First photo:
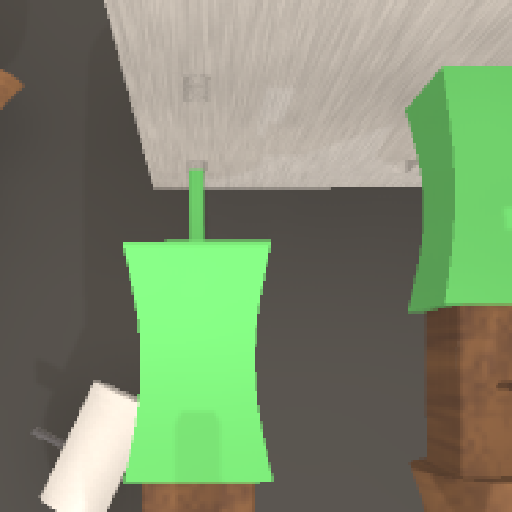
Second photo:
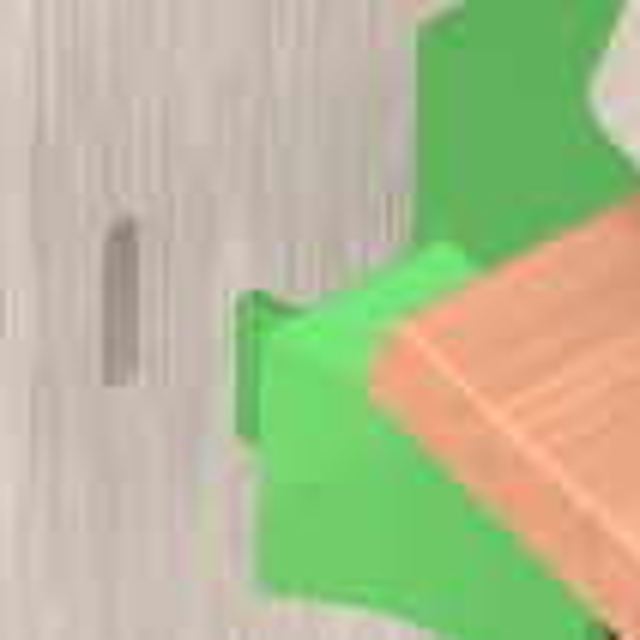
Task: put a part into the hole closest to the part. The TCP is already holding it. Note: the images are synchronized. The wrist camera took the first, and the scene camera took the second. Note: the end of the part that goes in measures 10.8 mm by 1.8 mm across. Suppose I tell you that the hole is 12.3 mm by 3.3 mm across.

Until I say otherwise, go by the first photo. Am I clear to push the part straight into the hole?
Yes. It's lined up and straight, so guide it straight in.
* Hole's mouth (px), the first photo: (196, 89)
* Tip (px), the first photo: (196, 176)
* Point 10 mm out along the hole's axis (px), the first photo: (196, 170)
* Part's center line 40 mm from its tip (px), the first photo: (198, 502)
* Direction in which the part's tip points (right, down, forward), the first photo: [-0.01, -1.00, 0.02]
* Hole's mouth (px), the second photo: (121, 302)
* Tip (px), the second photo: (244, 362)
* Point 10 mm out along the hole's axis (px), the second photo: (234, 357)
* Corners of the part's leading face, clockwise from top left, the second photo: (236, 297), (254, 288), (251, 426), (233, 436)
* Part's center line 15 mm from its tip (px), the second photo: (418, 447)
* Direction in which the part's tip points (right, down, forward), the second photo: [-0.74, -0.37, 0.56]
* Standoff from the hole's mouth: 10.9 mm
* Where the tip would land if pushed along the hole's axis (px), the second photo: (121, 302)
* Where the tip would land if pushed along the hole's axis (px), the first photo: (196, 89)
